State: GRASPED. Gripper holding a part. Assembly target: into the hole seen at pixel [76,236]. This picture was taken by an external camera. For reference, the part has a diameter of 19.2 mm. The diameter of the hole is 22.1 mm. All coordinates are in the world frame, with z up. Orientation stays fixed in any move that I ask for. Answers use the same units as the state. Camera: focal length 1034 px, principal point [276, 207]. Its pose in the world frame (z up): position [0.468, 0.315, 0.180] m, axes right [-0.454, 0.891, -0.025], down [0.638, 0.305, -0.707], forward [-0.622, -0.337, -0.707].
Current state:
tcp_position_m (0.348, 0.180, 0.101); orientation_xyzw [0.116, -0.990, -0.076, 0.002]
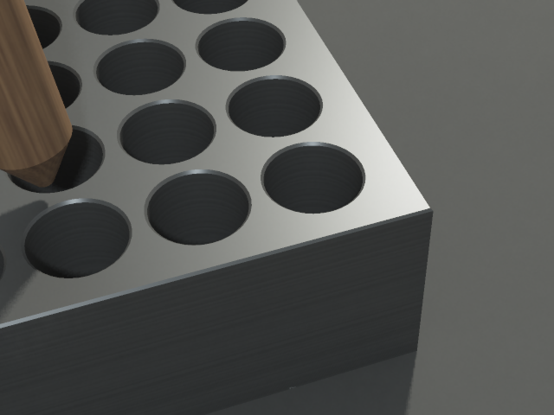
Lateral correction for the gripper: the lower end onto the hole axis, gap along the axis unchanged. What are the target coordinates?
(0.356, 0.193, 0.101)
